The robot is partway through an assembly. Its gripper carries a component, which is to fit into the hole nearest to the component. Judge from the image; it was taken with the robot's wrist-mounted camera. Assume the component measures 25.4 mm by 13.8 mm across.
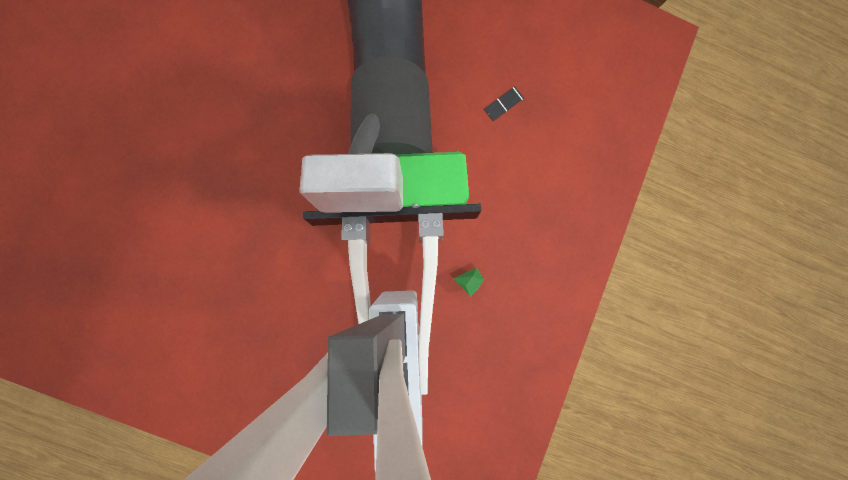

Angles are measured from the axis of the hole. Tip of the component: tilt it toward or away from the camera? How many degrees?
Toward, 8°
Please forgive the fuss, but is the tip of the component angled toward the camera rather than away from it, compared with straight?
No
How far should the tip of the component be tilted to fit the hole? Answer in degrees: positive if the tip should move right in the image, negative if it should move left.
-4°
